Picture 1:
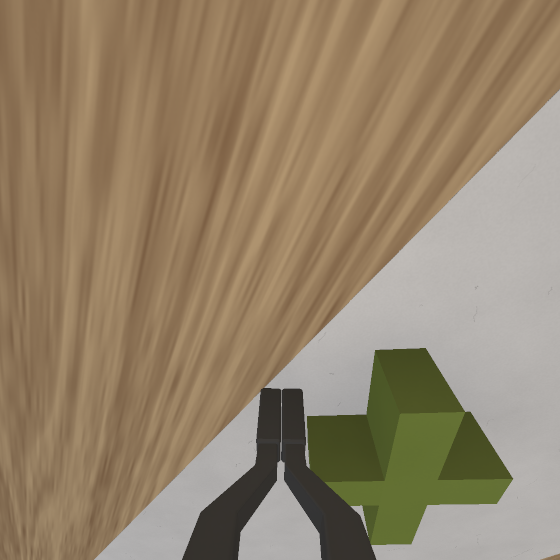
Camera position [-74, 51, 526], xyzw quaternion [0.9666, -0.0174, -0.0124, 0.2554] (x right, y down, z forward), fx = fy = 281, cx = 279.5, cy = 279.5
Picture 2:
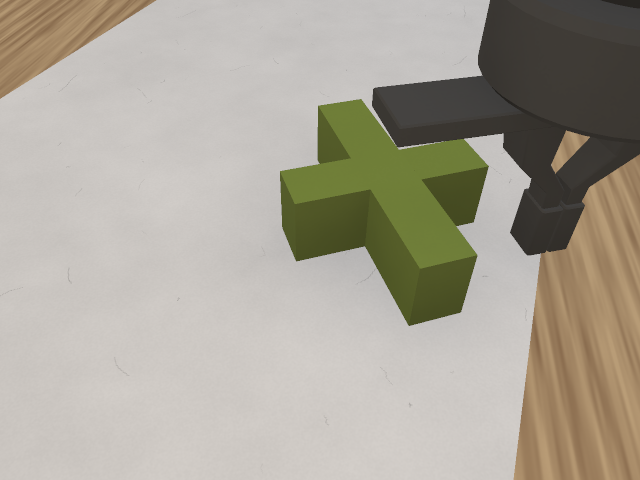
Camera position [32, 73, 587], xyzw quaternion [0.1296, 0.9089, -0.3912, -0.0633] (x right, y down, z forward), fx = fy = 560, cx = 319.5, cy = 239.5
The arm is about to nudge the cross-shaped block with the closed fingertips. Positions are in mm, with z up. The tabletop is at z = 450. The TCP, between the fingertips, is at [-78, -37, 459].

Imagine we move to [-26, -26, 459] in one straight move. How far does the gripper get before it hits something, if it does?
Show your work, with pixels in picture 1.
Path of the gripper's tip: [281, 399] to [434, 374]
Height above the table: 9 mm to 9 mm
After 28 mm, a finger hits the cross-shaped block at [399, 423].
Answer: About 28 mm

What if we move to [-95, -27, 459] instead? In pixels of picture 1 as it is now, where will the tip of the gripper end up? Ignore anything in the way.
[234, 380]

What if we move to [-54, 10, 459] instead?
[362, 287]

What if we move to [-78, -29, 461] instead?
[280, 390]
